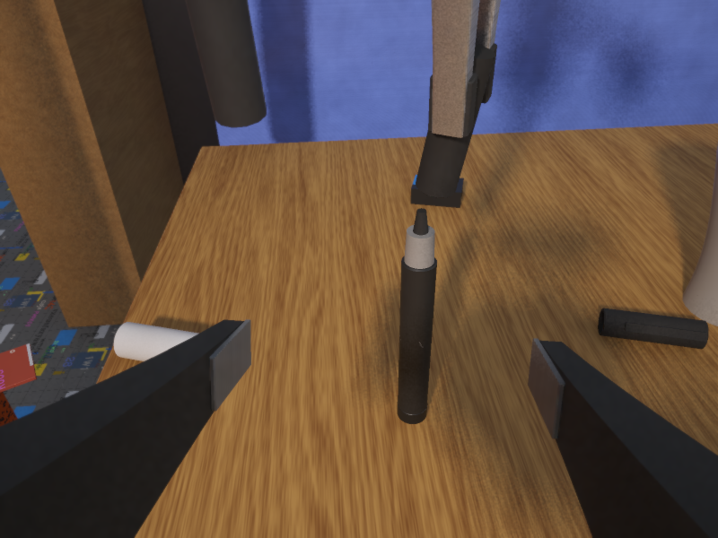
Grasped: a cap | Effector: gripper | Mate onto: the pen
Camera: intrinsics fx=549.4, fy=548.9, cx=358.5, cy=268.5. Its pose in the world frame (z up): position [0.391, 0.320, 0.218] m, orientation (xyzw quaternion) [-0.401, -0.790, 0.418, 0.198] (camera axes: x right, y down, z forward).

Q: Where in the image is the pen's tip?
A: (421, 210)
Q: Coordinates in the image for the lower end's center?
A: (435, 187)
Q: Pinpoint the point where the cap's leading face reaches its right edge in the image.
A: (455, 191)
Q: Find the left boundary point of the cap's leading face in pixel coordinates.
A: (415, 183)
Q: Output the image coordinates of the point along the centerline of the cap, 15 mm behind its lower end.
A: (444, 153)
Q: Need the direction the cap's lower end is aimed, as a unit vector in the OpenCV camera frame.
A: [-0.14, 0.76, 0.63]
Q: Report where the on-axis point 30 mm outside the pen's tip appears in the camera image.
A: (425, 135)
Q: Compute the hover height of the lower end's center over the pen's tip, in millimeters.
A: 4.4 mm
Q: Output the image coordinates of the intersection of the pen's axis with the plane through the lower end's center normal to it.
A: (422, 200)
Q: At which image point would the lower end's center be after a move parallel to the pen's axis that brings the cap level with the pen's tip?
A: (434, 197)
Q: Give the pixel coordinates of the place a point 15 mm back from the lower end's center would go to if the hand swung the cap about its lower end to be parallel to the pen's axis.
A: (437, 151)
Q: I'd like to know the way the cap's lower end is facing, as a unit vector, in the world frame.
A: [0.03, -0.18, -0.98]
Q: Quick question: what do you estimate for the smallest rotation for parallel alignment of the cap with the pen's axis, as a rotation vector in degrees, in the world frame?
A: [10, 2, 0]
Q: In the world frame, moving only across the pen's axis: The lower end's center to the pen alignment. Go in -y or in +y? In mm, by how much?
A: +y, 1.5 mm
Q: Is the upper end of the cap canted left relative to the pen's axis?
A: no
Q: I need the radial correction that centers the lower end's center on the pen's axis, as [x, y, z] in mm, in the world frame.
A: [12.3, 1.5, 0.0]
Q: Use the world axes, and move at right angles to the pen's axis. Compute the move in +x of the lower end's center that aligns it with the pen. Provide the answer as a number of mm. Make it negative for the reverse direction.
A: 12.3
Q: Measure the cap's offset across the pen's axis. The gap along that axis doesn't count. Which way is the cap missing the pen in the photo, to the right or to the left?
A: It's missing it to the right.
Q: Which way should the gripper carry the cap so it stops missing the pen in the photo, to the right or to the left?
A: It should carry it to the left.
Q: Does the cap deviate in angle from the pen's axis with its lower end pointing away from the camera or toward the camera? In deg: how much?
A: away, 4 degrees
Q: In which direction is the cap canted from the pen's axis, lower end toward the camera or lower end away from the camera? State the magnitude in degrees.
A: away, 4 degrees
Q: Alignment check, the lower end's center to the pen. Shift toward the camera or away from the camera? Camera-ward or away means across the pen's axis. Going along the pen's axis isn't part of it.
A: toward
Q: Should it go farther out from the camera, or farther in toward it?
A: Farther in toward the camera, 11.4 mm.
